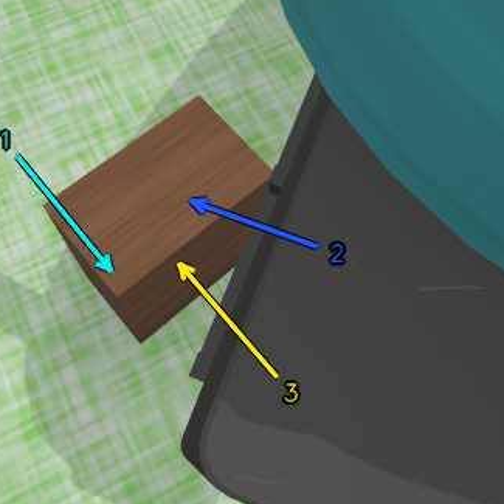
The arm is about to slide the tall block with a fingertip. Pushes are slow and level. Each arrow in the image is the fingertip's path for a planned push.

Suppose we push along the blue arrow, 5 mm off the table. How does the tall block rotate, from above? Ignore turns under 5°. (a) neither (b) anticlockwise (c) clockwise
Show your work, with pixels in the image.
The push goes from (316, 246) to (192, 201).
In the image, it goes mostly left.
The center of mass is at (166, 232). Projected to the push's height, it's at (170, 259).
The push's line passes above the center of mass.
Pushing left, above the center of mass, turns it counterclockwise.
Answer: b
